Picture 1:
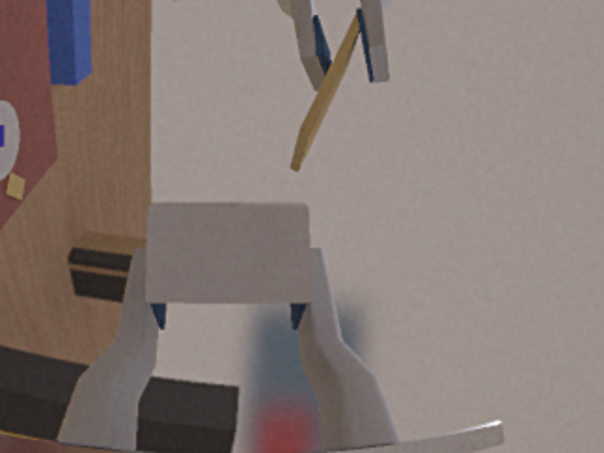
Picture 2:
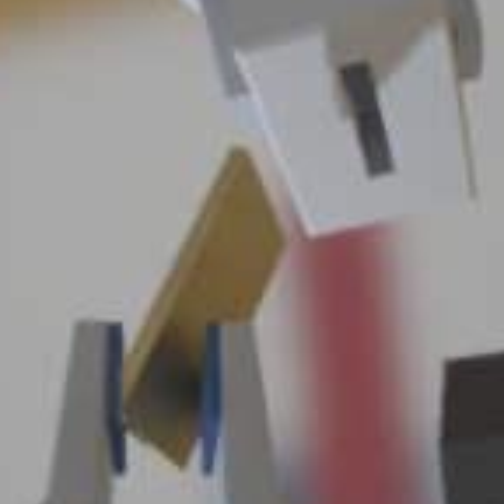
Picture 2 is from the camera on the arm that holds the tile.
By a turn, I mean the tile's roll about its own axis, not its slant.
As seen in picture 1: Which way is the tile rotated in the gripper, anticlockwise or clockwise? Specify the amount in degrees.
Clockwise, 21°

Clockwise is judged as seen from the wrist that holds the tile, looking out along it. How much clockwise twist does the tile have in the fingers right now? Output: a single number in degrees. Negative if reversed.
-21

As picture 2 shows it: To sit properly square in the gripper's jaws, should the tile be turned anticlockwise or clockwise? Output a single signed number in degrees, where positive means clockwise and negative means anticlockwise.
21

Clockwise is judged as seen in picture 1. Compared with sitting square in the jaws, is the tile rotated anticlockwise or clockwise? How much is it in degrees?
Clockwise, 21°
